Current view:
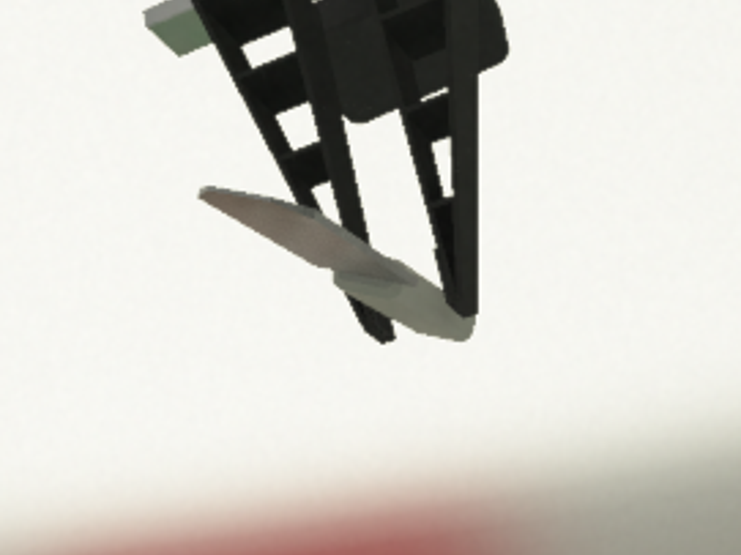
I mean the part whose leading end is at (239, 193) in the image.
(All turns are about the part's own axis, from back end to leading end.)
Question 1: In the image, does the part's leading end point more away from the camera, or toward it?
Toward
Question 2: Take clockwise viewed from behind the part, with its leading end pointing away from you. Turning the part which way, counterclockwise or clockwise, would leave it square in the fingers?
Clockwise
